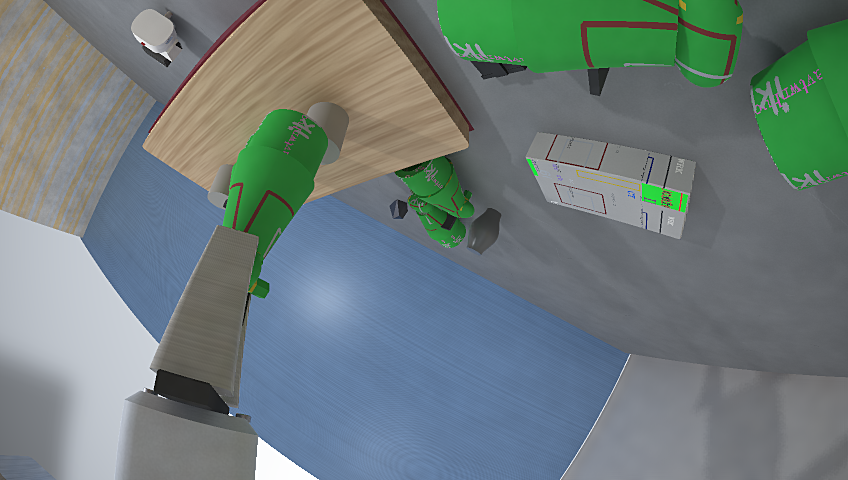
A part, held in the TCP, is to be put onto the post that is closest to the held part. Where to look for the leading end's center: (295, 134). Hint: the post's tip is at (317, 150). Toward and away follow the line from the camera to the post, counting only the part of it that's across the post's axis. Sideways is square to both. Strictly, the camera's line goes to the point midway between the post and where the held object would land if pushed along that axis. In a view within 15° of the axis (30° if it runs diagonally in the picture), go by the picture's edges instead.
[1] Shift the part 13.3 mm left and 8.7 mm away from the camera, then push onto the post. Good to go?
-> Not yet. That move goes the wrong way. Tilt the part's tail end 5.3° right and 3.8° towards the camera, pivoting on its leading end. Shift the part 13.3 mm right and 8.7 mm away from the camera. Then guide it straight on.
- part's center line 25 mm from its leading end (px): (274, 175)
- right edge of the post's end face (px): (338, 157)
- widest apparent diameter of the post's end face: 46 px
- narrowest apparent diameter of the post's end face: 29 px
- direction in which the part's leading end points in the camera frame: [0.18, -0.88, 0.44]
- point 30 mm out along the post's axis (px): (302, 198)
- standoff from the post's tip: 2.1 mm
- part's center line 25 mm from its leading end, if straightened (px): (279, 175)
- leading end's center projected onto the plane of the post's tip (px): (296, 131)
